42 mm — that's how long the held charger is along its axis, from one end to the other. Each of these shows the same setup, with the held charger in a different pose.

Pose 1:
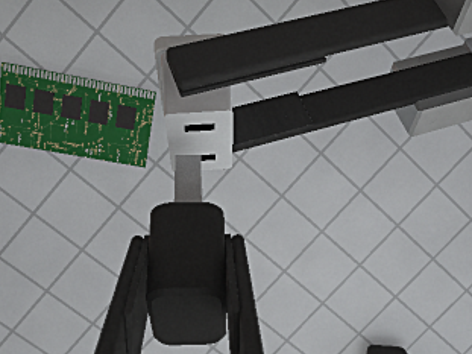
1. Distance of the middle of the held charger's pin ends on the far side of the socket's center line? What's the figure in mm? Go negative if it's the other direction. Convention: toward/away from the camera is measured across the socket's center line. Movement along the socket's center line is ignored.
3.5
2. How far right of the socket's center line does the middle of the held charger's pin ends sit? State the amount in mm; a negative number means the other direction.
-3.5
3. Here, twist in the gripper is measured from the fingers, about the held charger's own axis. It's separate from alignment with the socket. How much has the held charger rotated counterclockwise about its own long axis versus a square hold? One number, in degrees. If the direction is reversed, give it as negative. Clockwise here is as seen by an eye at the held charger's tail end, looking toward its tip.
0
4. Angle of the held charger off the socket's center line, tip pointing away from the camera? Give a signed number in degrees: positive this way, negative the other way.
7
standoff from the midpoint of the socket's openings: 6.5 mm

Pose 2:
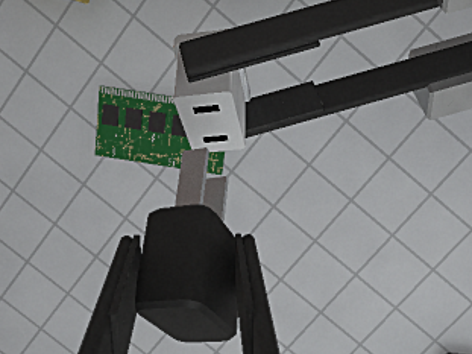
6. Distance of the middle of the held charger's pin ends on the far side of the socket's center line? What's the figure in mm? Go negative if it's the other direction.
-13.4
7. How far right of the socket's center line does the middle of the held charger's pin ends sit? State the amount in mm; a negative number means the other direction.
-0.7
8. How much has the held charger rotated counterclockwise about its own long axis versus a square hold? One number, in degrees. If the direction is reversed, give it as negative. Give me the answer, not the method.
23
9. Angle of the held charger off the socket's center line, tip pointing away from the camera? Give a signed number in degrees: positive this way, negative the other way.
-5
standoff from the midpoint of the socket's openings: 25.4 mm

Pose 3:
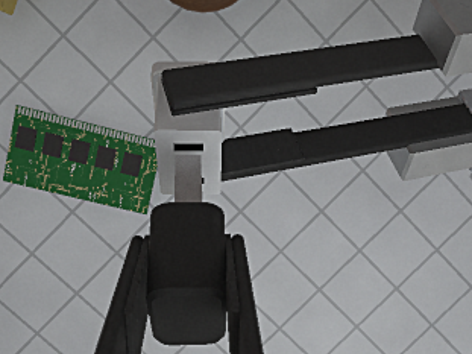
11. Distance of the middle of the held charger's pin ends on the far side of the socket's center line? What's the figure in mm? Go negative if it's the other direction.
0.0
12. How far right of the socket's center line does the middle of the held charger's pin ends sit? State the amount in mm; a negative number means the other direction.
0.0
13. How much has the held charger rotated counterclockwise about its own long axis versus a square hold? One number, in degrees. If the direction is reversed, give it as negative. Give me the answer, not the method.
0
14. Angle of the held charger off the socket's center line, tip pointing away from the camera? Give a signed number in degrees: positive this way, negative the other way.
0
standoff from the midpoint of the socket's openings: 3.0 mm

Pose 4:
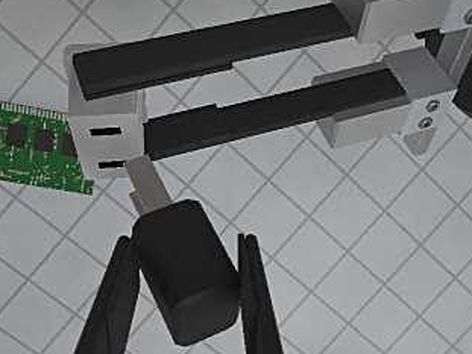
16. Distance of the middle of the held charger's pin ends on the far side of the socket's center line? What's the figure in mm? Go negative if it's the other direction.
-1.5
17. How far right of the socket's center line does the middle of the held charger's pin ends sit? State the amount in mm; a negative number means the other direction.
6.7
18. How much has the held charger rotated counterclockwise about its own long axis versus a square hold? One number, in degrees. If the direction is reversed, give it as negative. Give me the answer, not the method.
-1
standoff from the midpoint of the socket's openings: 9.9 mm

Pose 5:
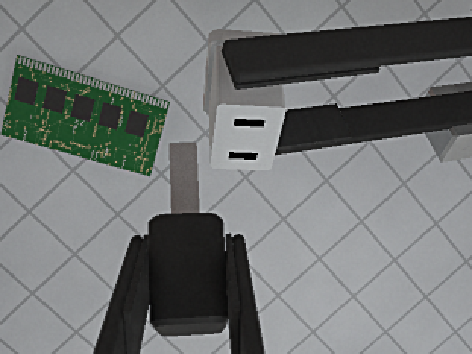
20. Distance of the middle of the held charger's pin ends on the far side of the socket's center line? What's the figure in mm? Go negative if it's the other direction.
-2.0
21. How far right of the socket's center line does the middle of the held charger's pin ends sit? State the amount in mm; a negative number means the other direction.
-15.3
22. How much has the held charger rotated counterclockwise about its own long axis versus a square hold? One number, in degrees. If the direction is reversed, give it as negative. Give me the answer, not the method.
0
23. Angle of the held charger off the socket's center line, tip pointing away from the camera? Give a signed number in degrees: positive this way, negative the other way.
-16
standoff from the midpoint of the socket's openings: 5.7 mm

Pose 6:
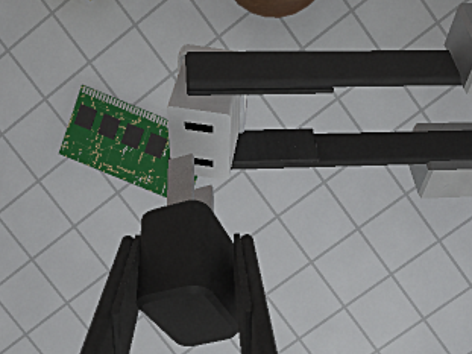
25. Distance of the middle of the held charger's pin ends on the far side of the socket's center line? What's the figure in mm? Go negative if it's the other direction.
-0.5
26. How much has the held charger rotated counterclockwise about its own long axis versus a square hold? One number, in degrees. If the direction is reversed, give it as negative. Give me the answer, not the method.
22
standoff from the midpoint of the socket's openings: 10.7 mm
